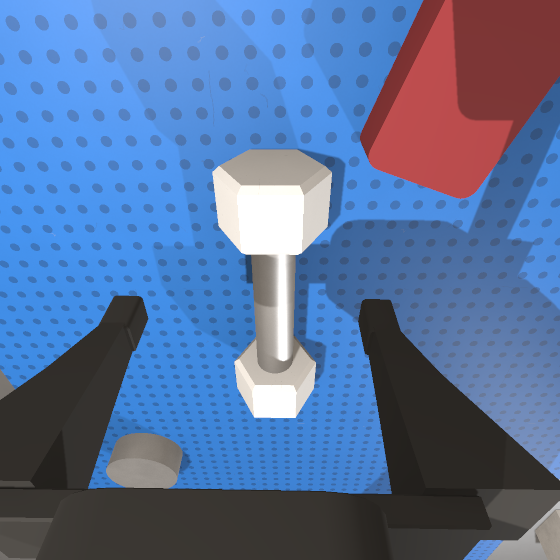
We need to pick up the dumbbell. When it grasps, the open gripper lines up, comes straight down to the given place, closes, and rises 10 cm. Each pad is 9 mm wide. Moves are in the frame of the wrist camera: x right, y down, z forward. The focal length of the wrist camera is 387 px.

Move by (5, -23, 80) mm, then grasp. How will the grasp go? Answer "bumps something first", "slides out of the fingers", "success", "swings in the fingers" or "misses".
swings in the fingers

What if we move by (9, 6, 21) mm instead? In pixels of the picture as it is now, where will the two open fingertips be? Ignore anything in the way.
(188, 318) and (372, 321)

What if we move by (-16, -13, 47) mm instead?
(146, 272) and (304, 274)

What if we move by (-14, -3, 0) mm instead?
(105, 300) and (318, 303)

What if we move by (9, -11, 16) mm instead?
(184, 275) and (375, 277)
